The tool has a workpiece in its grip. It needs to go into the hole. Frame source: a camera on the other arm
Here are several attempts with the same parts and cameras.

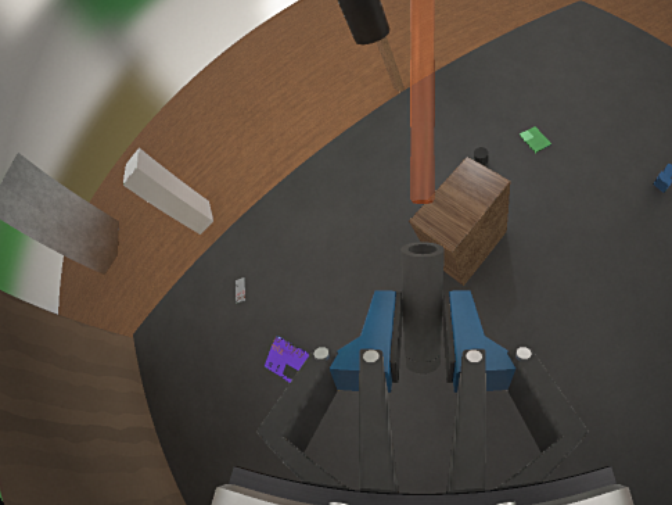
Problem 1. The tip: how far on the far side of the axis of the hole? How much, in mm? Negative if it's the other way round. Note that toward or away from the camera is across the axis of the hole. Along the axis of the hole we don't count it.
0.0

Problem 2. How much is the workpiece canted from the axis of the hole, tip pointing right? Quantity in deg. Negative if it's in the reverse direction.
0

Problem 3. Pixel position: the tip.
(422, 201)

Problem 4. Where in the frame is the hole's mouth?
(422, 249)

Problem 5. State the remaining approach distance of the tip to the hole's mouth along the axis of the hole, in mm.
17.3 mm

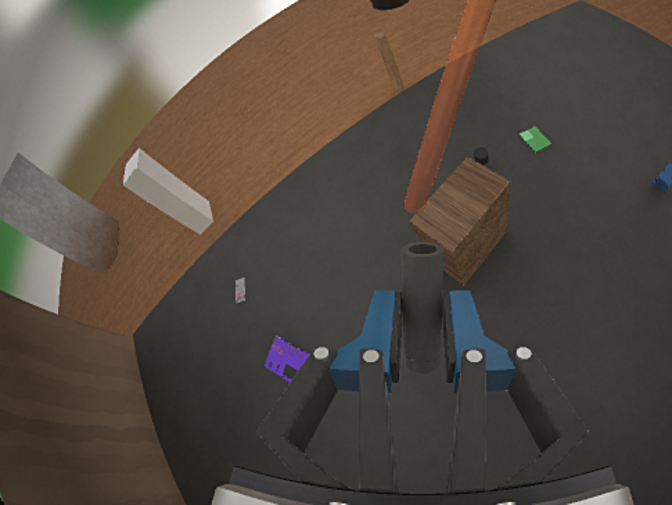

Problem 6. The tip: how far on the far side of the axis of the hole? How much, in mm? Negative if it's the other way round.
9.2

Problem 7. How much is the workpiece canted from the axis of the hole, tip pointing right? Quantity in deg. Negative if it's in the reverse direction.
-15

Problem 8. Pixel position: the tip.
(413, 208)

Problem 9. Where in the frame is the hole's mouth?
(422, 249)

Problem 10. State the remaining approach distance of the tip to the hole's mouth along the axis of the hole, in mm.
12.9 mm
